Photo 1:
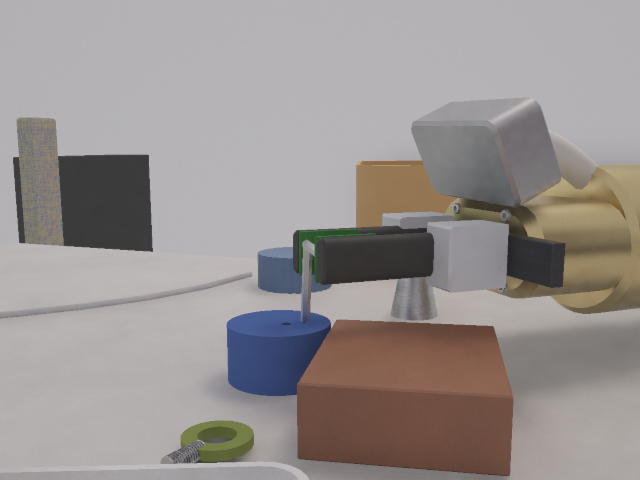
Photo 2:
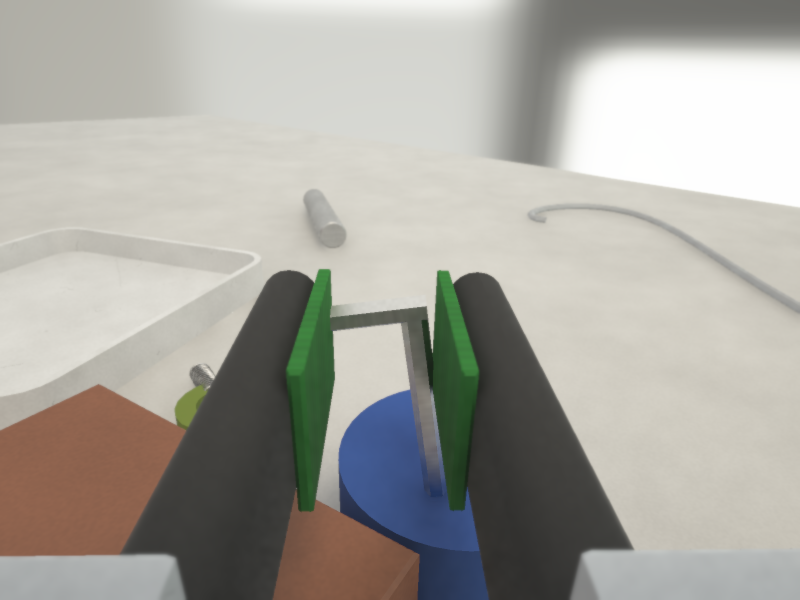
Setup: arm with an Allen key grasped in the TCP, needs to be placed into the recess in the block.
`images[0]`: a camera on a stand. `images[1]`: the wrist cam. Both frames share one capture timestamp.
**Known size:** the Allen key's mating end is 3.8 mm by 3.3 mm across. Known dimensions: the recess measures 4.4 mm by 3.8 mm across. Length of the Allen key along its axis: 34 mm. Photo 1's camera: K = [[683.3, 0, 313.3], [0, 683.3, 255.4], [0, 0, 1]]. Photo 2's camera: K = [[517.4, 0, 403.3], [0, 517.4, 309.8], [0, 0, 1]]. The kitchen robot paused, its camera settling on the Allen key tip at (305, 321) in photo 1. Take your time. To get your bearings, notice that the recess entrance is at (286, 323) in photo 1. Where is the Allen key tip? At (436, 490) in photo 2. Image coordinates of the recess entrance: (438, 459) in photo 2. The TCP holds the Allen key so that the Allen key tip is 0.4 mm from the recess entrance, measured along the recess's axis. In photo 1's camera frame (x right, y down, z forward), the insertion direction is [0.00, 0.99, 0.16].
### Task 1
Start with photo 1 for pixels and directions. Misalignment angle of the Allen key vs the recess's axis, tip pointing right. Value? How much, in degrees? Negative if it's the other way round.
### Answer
-2
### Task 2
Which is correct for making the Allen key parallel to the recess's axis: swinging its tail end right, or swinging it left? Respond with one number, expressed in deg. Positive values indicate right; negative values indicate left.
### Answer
-2
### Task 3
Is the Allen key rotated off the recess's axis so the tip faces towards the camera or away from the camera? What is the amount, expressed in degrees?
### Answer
away, 8 deg
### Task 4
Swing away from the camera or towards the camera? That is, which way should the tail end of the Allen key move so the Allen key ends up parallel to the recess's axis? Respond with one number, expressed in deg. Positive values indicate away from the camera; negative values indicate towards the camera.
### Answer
8
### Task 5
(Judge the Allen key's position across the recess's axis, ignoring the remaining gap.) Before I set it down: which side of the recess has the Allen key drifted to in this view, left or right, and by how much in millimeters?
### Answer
Right, 7.4 millimeters
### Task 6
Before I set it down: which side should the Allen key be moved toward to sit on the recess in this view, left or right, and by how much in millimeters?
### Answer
Left, 7.4 millimeters
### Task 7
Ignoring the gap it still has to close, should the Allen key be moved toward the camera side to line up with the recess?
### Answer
Yes
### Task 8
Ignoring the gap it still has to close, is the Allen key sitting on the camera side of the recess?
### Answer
No
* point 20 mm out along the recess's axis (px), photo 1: (286, 274)
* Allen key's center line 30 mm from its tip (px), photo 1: (307, 250)
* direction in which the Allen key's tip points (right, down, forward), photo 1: [-0.04, 0.95, 0.30]
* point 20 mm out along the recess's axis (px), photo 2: (445, 359)
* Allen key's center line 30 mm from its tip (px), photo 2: (414, 321)
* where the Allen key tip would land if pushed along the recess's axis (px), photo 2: (436, 492)
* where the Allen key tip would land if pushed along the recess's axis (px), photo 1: (305, 322)
